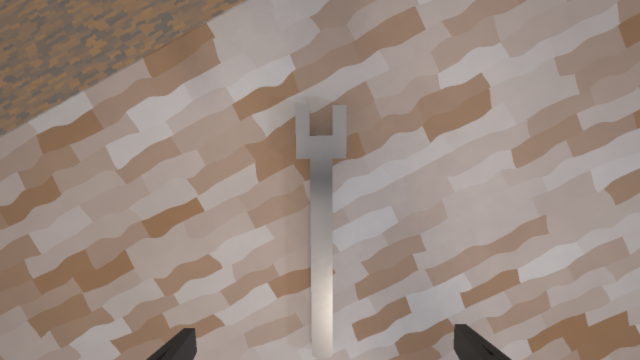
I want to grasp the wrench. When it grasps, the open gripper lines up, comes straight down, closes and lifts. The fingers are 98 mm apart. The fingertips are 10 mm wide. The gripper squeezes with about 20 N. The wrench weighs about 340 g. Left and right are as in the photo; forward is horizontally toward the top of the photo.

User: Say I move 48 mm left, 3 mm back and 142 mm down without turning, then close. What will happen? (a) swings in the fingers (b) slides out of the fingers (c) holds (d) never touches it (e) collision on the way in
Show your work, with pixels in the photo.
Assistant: Open fingertips: (202, 231) and (323, 229)
Their height above the table: 6 mm
Way in: a finger hits the wrench at (323, 224).
Answer: e
